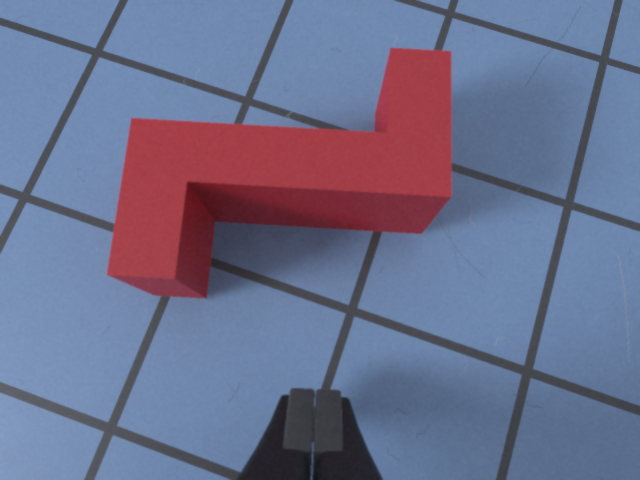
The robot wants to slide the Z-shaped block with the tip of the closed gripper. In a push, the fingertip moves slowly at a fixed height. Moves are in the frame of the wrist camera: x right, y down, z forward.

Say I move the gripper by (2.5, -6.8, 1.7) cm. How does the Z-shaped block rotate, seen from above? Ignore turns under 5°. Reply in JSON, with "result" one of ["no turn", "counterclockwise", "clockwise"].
{"result": "counterclockwise"}
